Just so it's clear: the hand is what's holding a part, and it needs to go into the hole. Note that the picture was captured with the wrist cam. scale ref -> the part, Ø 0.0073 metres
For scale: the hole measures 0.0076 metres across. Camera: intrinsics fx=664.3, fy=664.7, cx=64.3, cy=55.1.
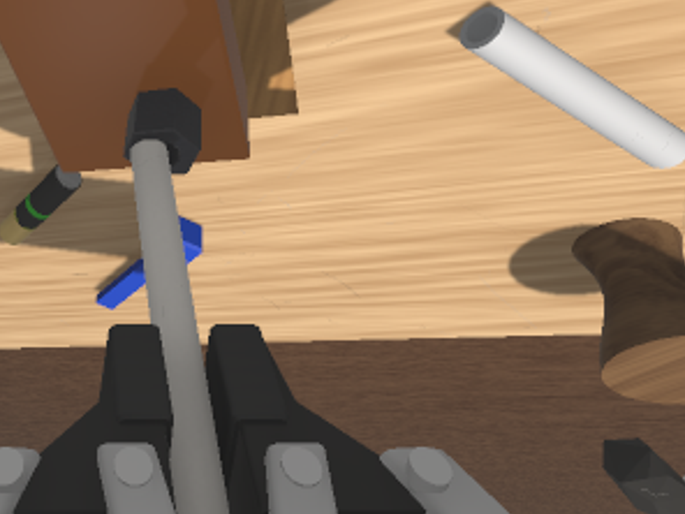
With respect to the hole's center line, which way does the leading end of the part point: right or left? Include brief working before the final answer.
Leading end at (148, 151)
50 mm back along its center line: (187, 420)
If it were straight, that would be at (124, 414)
The difference has a component of 64.3 px right
At about 7.04 px/mm, that's 64.3 / 7.04 = 9.1 mm
Its back end leans asin(9.1 / 50) = 10° that way, so its leading end points left
So: left
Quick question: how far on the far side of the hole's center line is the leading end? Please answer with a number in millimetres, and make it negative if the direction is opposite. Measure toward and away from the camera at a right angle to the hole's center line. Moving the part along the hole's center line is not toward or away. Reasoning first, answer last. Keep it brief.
Leading end at (148, 151), hole at (161, 154)
Gap along the axis ≈ 0.8 mm
Pushed straight in, it lands at (148, 148)
Its miss has a component of 5.2 px closer to the camera
Scale that way ≈ 3.26 px/mm
Offset = 5.2 / 3.26 = 1.6 mm
So: -1.6
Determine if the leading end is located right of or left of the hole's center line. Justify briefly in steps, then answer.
Leading end at (148, 151), hole at (161, 154)
Gap along the axis ≈ 0.8 mm
Pushed straight in, it lands at (148, 148)
Its miss has a component of 12.7 px left
Scale that way ≈ 5.01 px/mm
Offset = 12.7 / 5.01 = 2.5 mm
So: left
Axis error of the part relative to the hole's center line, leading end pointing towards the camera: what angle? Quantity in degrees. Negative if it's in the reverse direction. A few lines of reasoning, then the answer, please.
If it were straight, the part would be seen about 49° from end-on
It's seen about 51° from end-on
Its back end leans 51 - 49 = 2° farther from the camera, so its leading end points closer to the camera
So: +2
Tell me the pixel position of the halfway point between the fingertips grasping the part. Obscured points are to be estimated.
(179, 369)
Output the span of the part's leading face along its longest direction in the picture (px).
37 px
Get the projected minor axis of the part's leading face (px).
23 px
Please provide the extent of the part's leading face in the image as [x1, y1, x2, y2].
[130, 139, 166, 163]
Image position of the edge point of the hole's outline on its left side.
(142, 152)
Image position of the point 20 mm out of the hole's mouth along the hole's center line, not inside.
(154, 239)
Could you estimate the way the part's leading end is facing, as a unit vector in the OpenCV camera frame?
[-0.02, -0.67, 0.74]
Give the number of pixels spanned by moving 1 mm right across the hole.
5.0
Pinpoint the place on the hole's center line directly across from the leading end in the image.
(160, 157)
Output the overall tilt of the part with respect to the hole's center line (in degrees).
11°
